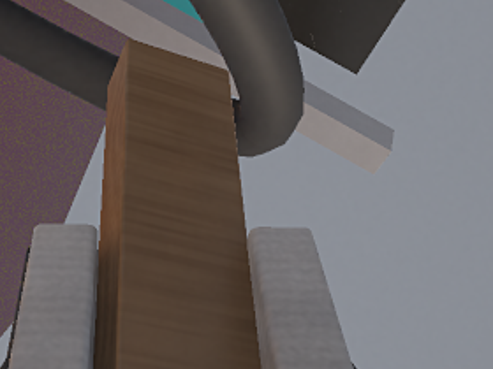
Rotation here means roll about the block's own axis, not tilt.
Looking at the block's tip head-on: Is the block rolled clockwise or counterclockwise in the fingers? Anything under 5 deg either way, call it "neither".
Counterclockwise
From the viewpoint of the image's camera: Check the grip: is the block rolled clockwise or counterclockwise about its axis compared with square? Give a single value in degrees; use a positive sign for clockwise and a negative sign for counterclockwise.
+19
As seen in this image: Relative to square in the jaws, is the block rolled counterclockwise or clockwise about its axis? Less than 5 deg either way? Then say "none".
Clockwise
